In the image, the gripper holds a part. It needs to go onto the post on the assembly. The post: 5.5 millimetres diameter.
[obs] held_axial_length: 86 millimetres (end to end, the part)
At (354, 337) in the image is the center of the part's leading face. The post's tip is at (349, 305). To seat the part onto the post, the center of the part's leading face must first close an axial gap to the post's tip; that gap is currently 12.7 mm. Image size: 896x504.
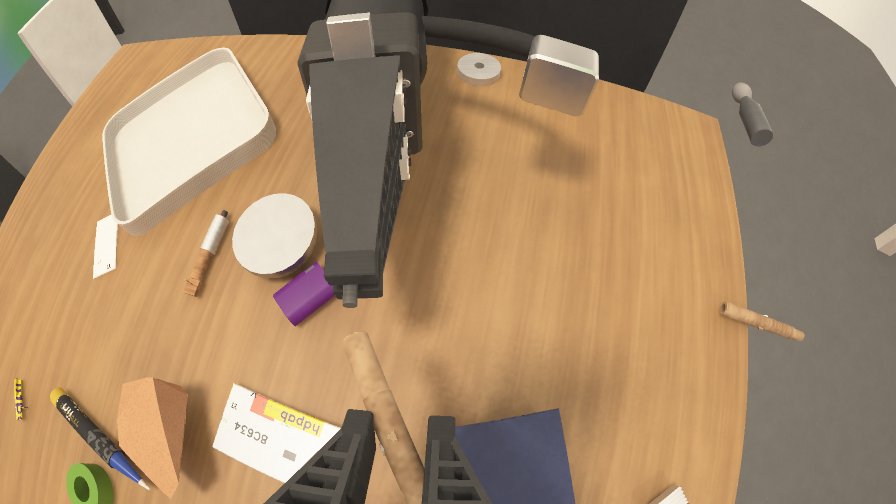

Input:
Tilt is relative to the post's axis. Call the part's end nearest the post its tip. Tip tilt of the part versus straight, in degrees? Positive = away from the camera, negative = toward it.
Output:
+6°
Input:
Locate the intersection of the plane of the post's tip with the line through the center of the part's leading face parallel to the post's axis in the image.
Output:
(355, 303)
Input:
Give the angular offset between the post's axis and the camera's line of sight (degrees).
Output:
69°
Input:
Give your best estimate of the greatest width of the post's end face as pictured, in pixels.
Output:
15 px
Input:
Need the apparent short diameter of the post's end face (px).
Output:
5 px
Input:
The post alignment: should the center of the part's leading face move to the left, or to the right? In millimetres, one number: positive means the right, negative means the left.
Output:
-2
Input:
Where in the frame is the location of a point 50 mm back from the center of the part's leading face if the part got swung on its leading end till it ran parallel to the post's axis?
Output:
(357, 483)
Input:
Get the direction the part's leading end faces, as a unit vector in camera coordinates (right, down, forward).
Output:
[-0.41, -0.79, 0.46]
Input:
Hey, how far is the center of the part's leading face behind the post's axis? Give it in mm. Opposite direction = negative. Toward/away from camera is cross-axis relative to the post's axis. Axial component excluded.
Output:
-2
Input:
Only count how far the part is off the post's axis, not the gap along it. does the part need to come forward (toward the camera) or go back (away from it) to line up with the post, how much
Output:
back, 2 mm
